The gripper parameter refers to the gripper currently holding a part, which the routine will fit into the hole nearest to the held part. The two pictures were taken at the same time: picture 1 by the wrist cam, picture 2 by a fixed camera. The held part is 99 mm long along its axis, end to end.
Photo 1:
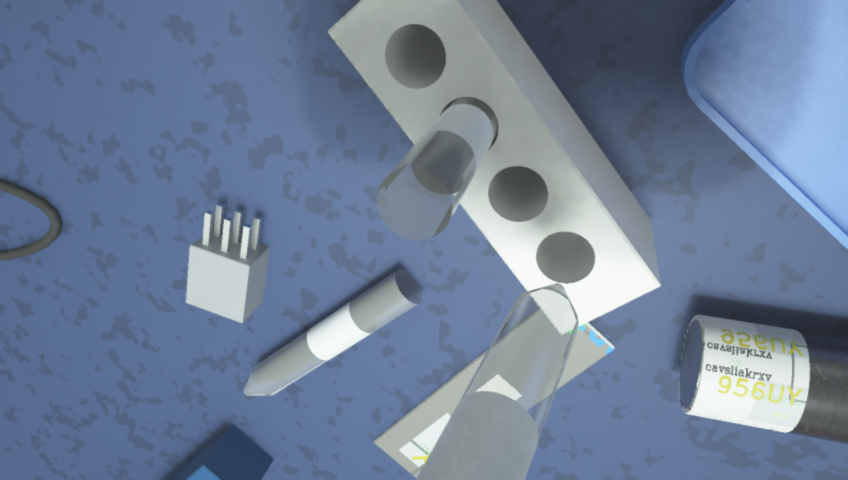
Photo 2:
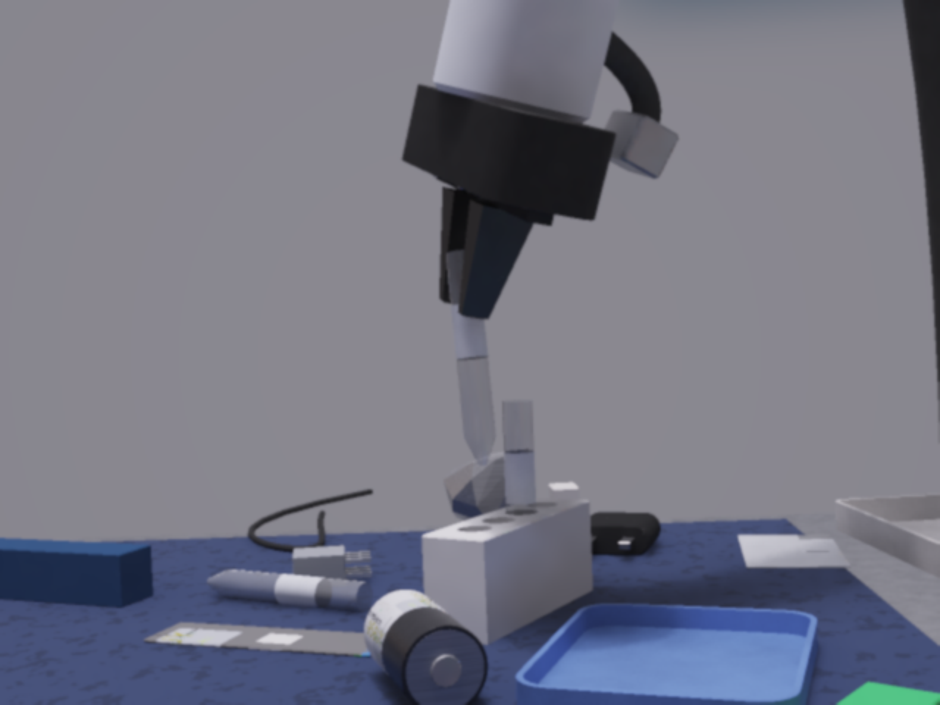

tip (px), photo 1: (557, 290)
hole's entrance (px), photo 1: (565, 258)
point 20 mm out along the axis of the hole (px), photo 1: (560, 293)
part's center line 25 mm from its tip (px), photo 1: (531, 348)
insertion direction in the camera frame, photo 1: [0.25, -0.42, 0.87]
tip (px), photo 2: (482, 465)
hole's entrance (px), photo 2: (474, 528)
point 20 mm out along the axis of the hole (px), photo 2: (472, 485)
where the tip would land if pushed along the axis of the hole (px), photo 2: (485, 527)
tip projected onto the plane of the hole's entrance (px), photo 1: (564, 239)
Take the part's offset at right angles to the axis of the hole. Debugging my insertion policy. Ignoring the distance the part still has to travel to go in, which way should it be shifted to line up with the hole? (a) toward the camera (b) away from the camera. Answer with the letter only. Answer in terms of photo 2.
a
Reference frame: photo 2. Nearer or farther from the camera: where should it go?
nearer
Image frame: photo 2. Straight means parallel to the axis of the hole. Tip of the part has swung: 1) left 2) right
2
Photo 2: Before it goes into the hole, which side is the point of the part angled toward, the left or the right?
It's angled toward the right.
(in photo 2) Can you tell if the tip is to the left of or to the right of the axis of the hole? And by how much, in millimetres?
5.1 mm right
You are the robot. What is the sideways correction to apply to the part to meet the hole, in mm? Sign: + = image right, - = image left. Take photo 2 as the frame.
-5.1 mm
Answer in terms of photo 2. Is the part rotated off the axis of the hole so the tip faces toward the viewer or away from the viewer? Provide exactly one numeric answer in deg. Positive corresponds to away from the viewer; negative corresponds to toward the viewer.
-8
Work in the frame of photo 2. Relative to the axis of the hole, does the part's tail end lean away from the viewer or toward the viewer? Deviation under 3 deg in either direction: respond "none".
away
